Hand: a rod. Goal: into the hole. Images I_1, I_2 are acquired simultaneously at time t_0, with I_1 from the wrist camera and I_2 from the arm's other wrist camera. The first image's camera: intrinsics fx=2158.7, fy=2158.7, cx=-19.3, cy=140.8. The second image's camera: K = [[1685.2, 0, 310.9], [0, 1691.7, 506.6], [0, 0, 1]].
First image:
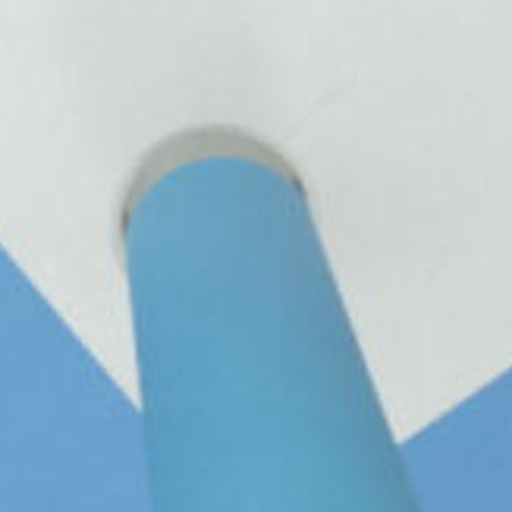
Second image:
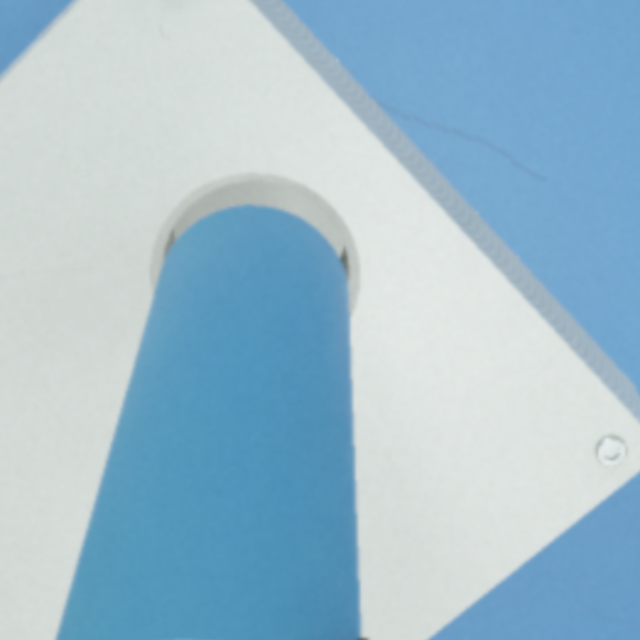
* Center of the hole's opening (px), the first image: [215, 224]
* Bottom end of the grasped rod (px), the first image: [220, 248]
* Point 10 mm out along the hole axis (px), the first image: [221, 249]
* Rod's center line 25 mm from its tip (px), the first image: [236, 317]
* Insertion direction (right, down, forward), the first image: [0.04, -0.29, 0.96]
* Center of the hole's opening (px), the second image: [255, 277]
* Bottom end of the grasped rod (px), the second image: [253, 299]
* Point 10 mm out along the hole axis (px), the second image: [253, 301]
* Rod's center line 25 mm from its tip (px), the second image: [244, 368]
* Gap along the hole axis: 9.3 mm
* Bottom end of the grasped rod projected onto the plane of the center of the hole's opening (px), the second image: [255, 276]
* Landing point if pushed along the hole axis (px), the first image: [215, 225]
